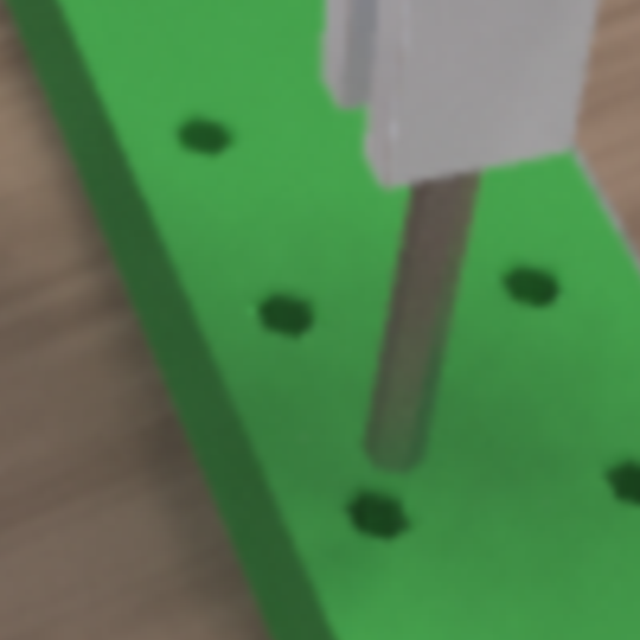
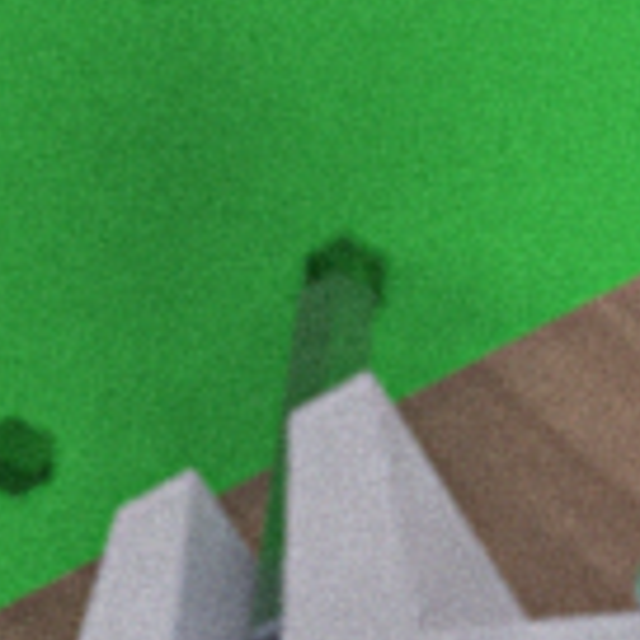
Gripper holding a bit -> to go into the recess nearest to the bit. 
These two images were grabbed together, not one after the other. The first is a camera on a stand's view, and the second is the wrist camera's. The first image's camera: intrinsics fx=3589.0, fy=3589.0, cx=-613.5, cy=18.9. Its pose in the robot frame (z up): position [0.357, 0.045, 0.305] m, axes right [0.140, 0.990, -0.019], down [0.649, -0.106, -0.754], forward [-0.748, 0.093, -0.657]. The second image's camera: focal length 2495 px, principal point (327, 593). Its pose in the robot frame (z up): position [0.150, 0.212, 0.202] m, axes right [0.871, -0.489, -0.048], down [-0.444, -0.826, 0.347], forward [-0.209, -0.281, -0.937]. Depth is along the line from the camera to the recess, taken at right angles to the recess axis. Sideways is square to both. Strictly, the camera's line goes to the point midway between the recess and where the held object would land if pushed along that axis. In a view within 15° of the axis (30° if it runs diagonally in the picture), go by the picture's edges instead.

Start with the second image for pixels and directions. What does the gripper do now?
It's lined up and straight, so push it straight in.

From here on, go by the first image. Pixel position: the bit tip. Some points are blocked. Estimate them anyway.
(392, 455)

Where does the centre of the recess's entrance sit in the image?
(379, 511)

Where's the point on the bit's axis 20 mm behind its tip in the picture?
(418, 321)

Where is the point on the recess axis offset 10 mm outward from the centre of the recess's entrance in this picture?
(395, 446)

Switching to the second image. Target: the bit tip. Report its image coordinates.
(337, 311)

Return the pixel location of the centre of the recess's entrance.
(342, 283)

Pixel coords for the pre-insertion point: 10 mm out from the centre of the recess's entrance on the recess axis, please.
(336, 315)

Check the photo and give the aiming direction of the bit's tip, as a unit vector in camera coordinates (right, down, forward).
[0.03, -0.38, 0.93]

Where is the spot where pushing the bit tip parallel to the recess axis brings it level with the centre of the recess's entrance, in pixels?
(342, 284)

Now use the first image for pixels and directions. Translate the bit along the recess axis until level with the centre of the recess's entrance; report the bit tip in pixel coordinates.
(378, 510)

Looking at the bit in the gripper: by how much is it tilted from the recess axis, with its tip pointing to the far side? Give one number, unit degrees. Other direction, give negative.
1.1

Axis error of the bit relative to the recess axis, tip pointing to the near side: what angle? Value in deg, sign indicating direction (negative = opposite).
-1.1
